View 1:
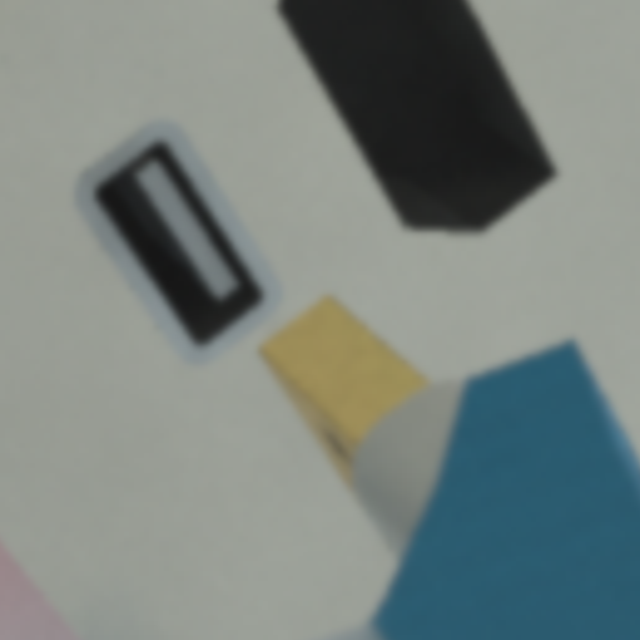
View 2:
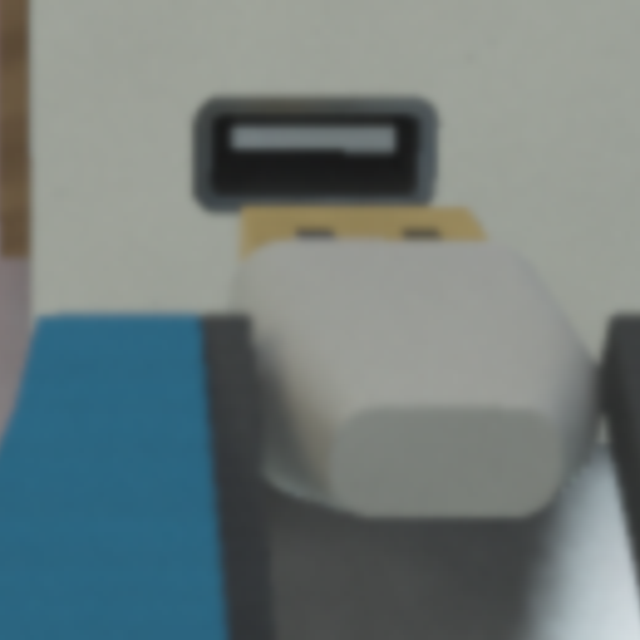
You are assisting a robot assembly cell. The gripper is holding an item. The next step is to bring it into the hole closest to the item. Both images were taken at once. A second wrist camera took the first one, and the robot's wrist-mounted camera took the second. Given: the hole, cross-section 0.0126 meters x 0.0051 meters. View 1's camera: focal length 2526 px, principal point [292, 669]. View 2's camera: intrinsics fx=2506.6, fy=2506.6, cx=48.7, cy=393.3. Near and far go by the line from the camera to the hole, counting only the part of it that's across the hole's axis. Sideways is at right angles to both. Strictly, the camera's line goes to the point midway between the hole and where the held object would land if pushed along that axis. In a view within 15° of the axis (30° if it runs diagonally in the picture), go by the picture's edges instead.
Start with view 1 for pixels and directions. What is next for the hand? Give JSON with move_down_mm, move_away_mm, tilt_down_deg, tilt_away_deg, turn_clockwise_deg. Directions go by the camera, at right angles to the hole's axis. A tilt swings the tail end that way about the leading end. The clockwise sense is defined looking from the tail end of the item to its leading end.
{"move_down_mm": -0.1, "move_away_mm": 0.0, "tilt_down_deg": 0, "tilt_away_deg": 0, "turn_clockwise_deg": 0}
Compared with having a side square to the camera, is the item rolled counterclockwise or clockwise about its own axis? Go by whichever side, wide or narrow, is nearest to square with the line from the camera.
clockwise
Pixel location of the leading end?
[345, 403]
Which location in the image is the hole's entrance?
[180, 246]
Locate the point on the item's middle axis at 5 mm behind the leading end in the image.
[390, 446]
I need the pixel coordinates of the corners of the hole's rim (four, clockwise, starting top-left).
[88, 191], [162, 135], [267, 298], [198, 351]
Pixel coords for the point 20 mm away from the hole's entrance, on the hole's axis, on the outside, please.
[336, 391]
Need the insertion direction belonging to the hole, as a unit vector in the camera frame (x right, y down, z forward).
[-0.42, -0.49, 0.76]
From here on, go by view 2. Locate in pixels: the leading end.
[354, 248]
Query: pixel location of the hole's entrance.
[315, 155]
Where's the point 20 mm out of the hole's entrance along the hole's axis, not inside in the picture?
[351, 240]
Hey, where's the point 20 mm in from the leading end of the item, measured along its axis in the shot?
[403, 363]
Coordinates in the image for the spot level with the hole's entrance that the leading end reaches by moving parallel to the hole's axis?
[315, 157]
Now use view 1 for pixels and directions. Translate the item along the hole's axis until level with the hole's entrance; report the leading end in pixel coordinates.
[179, 247]
